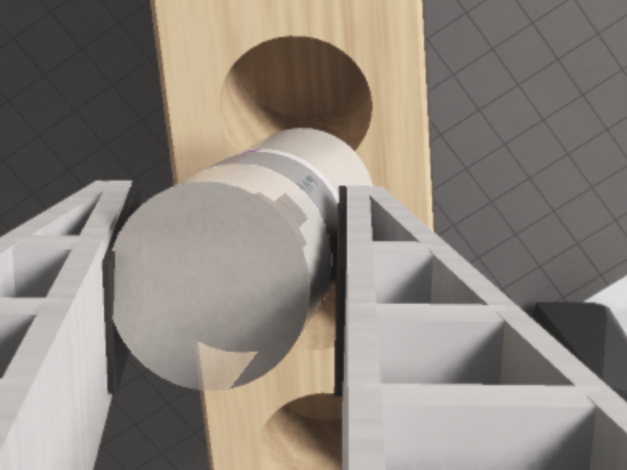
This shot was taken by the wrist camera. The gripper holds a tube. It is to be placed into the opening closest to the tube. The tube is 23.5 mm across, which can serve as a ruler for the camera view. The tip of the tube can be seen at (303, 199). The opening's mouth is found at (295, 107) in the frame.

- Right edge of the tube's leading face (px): (367, 207)
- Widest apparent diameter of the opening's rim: 153 px
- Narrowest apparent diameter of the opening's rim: 140 px

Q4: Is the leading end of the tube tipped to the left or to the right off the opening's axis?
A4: Right

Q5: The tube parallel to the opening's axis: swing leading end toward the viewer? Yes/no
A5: Yes

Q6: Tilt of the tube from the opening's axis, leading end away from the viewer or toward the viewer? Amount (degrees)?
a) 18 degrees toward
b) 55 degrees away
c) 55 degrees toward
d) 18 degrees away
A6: d
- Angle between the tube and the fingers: 21 degrees

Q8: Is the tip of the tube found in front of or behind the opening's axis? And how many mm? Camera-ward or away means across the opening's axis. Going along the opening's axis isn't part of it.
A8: Behind, 6.9 mm

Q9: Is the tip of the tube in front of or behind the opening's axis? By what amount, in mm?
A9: Behind, 6.9 mm
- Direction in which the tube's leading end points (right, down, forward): [0.12, 0.01, 0.99]
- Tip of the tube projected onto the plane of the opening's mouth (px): (307, 144)
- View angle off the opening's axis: 24 degrees
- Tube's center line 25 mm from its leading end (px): (270, 229)
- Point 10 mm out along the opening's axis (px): (293, 131)
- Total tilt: 21 degrees
